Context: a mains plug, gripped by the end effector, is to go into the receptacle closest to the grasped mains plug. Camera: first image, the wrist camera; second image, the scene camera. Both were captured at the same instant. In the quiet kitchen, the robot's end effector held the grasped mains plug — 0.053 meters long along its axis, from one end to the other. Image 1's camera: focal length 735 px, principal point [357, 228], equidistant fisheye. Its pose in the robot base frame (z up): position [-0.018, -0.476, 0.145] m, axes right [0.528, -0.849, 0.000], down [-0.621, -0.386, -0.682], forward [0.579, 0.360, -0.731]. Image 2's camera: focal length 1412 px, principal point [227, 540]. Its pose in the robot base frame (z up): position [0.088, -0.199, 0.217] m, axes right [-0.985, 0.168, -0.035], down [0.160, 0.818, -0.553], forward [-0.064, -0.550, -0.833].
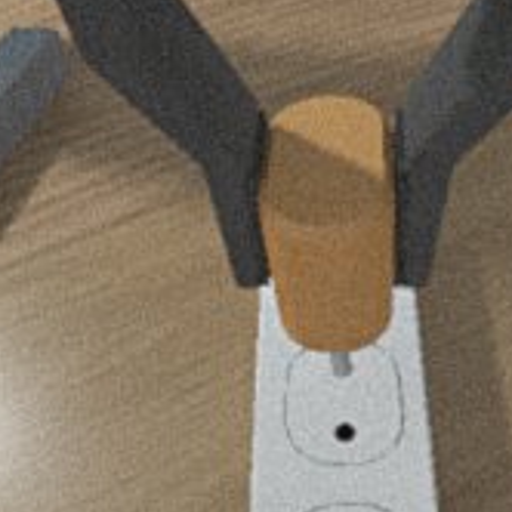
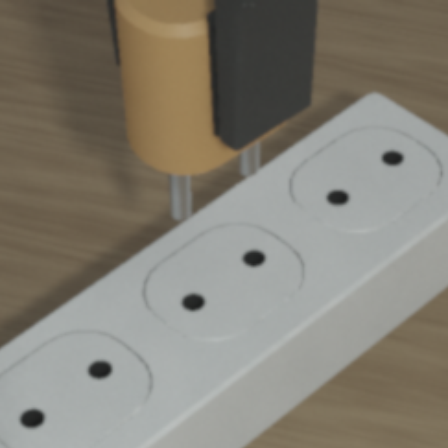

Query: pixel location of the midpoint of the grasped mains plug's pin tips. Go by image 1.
[341, 334]

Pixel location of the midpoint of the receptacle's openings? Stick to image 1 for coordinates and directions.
[344, 399]

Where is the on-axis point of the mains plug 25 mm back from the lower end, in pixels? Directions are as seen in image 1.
[335, 262]

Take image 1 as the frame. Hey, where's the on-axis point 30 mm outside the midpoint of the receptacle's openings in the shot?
[341, 331]

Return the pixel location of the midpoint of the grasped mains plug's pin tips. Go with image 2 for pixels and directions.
[215, 192]

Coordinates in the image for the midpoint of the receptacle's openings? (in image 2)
[224, 280]

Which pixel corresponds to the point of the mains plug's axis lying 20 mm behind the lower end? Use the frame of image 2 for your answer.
[213, 117]

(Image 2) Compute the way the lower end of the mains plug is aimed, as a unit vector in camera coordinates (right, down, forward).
[0.01, 0.53, 0.85]

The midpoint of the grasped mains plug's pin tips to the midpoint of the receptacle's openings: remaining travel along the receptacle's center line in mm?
27.1 mm

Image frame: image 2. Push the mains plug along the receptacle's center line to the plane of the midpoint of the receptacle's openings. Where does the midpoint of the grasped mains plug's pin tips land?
[220, 283]

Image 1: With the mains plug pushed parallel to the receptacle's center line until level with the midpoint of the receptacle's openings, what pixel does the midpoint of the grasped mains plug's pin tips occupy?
[343, 395]

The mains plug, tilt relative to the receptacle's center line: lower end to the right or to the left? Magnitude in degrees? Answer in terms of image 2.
1 degree left

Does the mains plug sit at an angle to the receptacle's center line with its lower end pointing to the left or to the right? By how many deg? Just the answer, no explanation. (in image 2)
1 degree left

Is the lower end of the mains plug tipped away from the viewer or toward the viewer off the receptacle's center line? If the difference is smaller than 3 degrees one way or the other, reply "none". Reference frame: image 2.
none

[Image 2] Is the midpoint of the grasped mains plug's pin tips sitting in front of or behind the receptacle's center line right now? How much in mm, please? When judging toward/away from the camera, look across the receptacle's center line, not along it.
0.8 mm in front

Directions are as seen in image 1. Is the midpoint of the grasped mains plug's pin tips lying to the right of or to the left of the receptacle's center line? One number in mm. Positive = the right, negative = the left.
0.0
